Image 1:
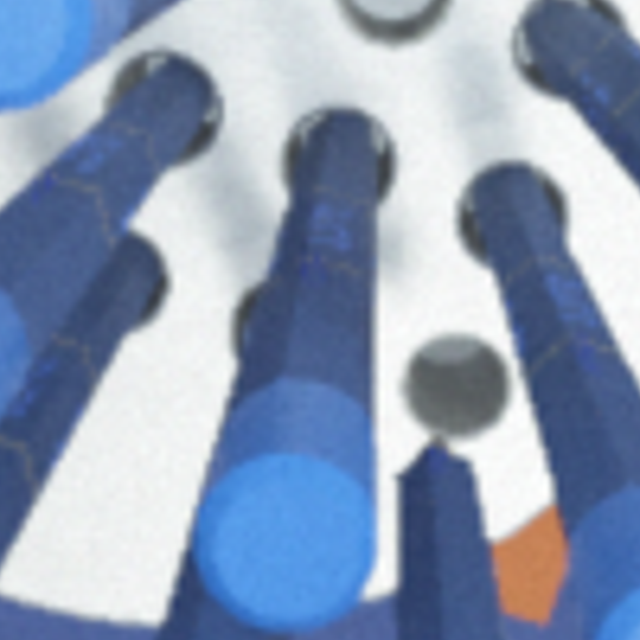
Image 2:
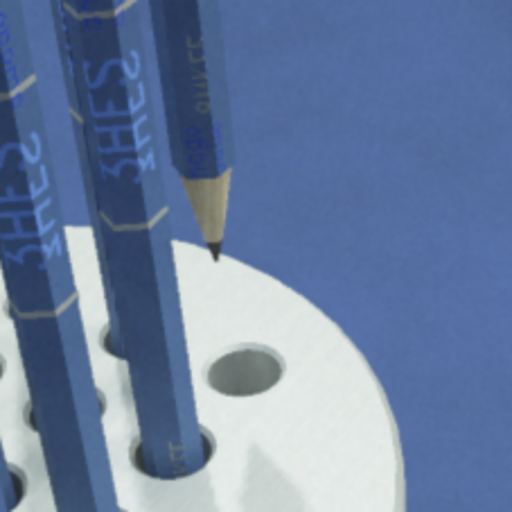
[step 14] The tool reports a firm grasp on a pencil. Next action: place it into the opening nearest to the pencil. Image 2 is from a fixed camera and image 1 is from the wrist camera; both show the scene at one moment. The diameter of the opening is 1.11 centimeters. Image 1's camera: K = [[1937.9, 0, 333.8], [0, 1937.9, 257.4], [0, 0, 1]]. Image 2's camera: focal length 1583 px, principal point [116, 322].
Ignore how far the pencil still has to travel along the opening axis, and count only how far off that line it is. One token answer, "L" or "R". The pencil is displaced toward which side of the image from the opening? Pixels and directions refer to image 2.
L

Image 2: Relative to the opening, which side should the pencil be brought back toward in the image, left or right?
Right

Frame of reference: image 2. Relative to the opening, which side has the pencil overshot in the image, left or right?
Left

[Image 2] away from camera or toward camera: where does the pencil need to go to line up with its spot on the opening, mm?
away from camera, 3 mm
